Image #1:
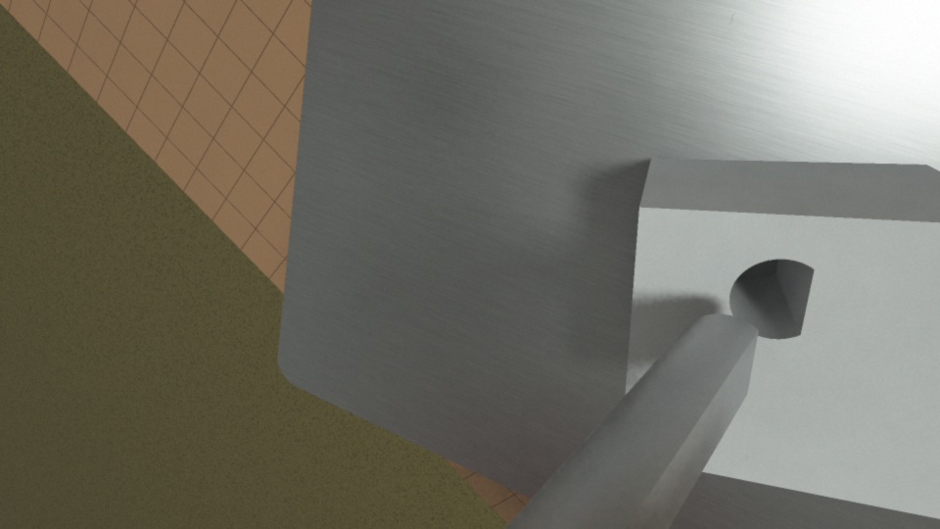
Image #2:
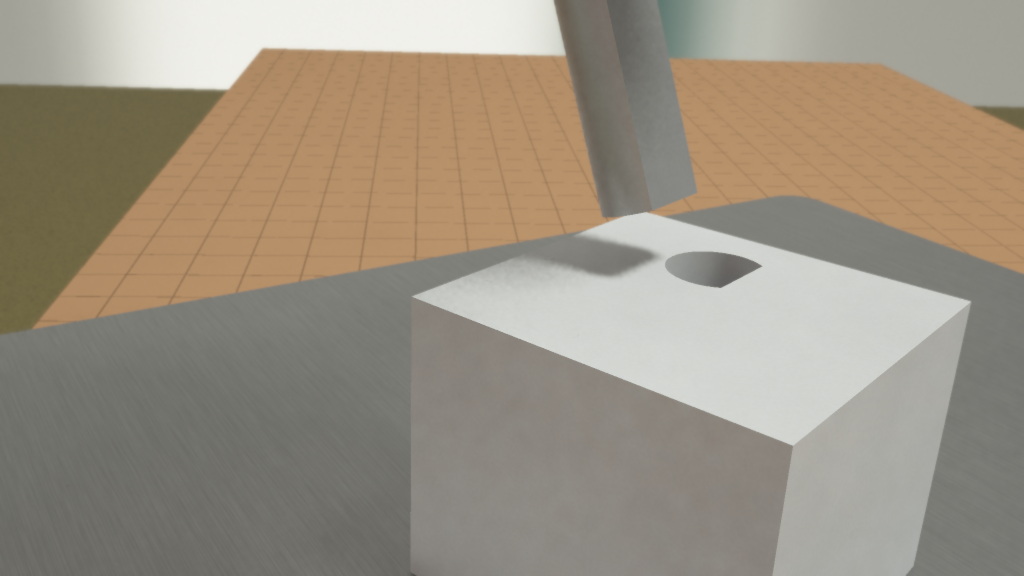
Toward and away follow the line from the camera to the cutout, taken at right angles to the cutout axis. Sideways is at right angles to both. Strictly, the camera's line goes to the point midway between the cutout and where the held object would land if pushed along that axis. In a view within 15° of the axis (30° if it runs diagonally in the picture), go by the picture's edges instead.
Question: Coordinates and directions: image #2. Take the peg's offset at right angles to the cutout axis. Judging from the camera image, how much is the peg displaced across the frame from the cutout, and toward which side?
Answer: 15.5 mm toward the left
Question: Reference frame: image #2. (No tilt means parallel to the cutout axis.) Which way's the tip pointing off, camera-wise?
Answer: Toward the camera.
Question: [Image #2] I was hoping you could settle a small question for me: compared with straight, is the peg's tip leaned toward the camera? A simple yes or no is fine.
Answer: Yes
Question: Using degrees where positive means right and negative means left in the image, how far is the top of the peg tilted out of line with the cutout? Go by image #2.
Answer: -18°
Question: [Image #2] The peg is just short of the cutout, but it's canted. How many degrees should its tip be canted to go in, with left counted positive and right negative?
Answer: +18°
